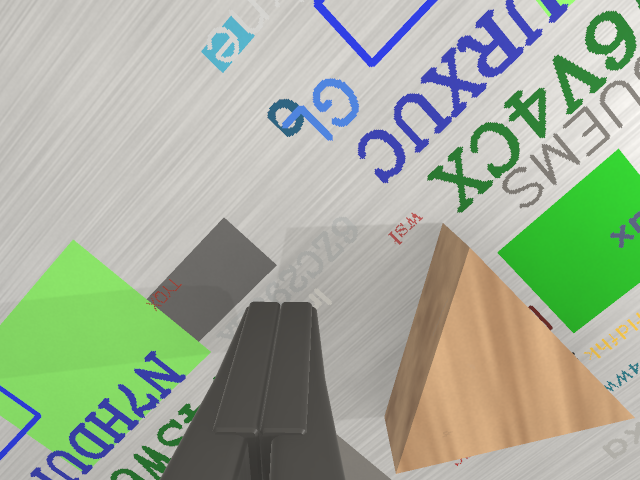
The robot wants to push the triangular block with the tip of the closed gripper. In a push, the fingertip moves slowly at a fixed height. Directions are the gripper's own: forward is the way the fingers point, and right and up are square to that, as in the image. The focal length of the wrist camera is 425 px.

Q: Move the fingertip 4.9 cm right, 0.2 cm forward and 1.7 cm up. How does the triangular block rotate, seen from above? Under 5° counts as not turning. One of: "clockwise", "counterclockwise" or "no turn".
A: clockwise
